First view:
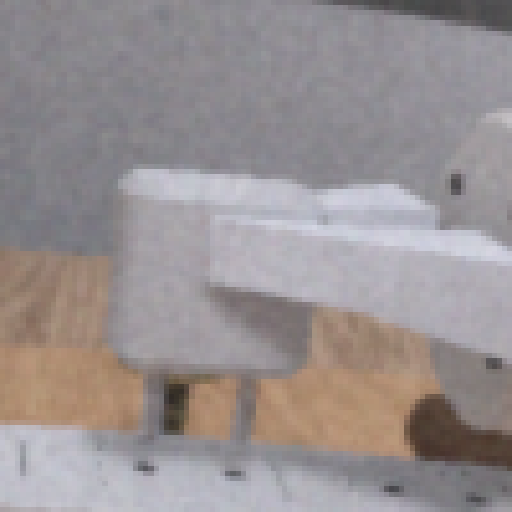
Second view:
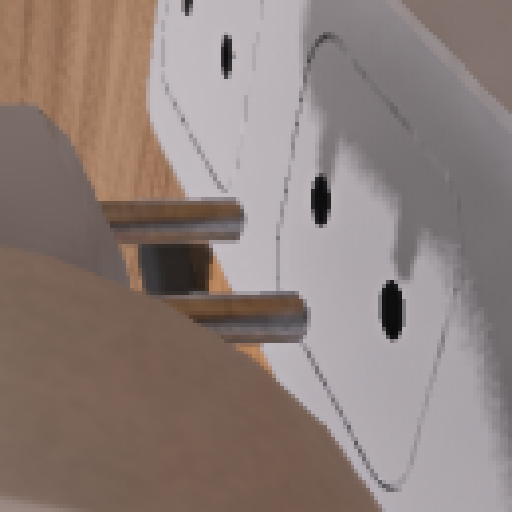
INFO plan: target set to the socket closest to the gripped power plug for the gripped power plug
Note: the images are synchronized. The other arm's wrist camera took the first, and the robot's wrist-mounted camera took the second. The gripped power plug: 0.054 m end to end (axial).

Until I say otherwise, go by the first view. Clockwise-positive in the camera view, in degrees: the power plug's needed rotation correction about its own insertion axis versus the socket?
4°
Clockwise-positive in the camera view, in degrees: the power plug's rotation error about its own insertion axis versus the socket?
-4°
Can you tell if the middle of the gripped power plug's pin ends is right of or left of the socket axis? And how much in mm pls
right, 0.2 mm
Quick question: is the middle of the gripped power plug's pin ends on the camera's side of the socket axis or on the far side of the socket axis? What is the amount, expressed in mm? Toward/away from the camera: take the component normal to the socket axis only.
camera's side, 1.1 mm
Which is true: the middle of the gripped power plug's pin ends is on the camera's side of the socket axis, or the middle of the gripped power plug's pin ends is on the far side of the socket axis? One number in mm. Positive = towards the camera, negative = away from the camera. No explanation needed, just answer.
1.1
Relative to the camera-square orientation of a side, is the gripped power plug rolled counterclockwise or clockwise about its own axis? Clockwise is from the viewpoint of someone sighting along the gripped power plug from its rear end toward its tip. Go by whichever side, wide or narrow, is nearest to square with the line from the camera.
counterclockwise
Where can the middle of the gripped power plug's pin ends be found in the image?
(195, 439)
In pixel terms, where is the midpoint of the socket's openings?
(190, 471)
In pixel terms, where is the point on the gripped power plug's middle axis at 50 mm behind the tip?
(221, 200)
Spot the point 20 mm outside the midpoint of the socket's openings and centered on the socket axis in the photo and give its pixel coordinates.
(201, 380)
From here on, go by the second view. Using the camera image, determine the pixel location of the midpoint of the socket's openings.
(354, 252)
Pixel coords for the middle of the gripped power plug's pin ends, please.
(269, 265)
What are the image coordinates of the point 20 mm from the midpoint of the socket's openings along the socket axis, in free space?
(132, 258)
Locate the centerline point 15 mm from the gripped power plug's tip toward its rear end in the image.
(104, 269)
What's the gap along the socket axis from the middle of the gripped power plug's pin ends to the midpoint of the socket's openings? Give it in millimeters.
7.5 mm
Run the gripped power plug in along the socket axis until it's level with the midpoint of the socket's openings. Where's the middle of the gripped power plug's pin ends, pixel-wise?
(352, 262)
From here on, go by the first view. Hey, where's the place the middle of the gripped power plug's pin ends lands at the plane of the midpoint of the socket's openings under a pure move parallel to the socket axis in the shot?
(191, 473)
